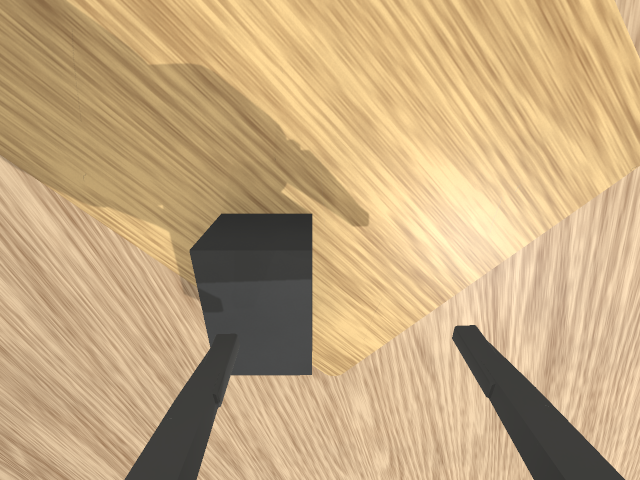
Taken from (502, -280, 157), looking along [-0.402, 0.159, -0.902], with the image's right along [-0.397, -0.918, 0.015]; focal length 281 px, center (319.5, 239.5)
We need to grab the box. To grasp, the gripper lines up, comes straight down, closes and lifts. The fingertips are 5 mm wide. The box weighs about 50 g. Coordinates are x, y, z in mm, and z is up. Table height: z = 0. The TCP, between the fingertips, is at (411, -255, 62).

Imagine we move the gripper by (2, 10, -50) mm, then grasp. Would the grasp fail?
Yes

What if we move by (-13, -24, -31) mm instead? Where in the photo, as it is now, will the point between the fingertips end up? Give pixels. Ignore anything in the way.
(388, 298)

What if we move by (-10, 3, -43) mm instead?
(339, 297)

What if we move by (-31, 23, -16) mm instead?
(323, 365)

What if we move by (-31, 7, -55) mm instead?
(344, 310)

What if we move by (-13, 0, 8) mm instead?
(358, 369)

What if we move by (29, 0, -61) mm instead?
(318, 227)

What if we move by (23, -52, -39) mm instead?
(417, 216)

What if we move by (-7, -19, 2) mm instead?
(391, 335)
